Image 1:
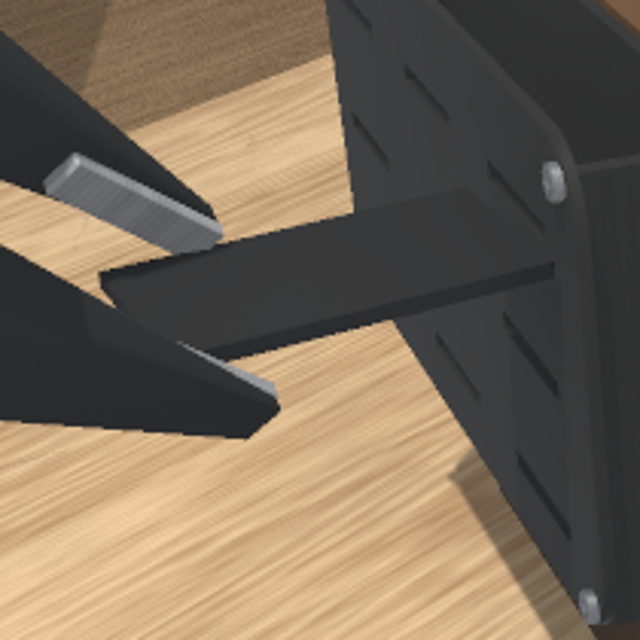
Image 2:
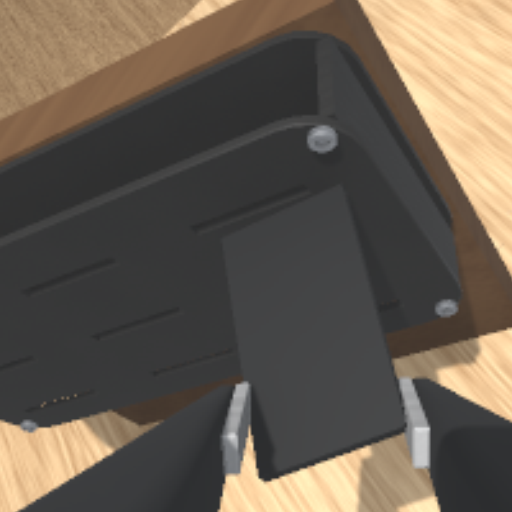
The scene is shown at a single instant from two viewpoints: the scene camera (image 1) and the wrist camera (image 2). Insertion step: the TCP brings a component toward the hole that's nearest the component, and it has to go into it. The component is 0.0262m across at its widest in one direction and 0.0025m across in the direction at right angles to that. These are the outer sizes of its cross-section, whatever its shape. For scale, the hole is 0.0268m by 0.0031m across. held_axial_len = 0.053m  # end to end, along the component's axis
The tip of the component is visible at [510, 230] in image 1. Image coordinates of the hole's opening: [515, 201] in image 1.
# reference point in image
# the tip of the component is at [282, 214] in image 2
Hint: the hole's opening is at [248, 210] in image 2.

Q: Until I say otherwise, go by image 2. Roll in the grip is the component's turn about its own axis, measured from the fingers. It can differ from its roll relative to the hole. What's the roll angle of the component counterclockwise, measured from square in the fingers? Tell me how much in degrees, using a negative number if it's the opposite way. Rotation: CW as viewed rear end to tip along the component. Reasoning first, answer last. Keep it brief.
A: Across its tip, its midline runs from [224, 241] to [343, 186]
Square in the fingers, that would run from [216, 224] to [348, 204]
So it's rolled about 22° counterclockwise
Answer: 22
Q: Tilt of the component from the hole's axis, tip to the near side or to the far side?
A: far side
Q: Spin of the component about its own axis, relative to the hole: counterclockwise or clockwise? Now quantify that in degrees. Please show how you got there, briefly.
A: Across its tip, its midline runs from [224, 241] to [343, 186]
Matched to the hole, that would run from [226, 243] to [341, 183]
So it's rolled about 4° clockwise
Answer: 4° clockwise
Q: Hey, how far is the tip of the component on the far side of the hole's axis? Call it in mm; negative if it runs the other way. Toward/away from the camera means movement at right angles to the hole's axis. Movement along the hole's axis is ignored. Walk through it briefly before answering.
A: Image 2: tip at [282, 214], hole at [248, 210]
Image 1: tip at [510, 230], hole at [515, 201]
Let g be the gap along the axis, d the offset away from image 2's camera, and s the offset to the right in image 2
s ≈ 6.7 mm
In image 2 it looks 0.6 mm out along the axis: 0.78 g + 0.62 d - 0.02 s = 0.6
In image 1 it looks 3.7 mm across the axis (down is positive): 0.59 d + 0.8 s = 3.7
Solving: g = 3.2 mm, d = -2.8 mm
Answer: -2.8
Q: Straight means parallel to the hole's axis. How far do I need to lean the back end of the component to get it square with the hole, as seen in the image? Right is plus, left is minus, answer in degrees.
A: -8°
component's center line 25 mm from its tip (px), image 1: [341, 271]
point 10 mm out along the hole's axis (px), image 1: [446, 213]
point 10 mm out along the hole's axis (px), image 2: [248, 251]
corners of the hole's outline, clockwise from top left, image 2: [189, 227], [303, 183], [311, 192], [197, 235]
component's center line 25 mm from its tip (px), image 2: [303, 315]
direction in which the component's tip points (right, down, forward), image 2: [-0.17, -0.84, 0.52]
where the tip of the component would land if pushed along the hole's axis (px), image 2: [282, 201]
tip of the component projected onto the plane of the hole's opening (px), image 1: [531, 226]
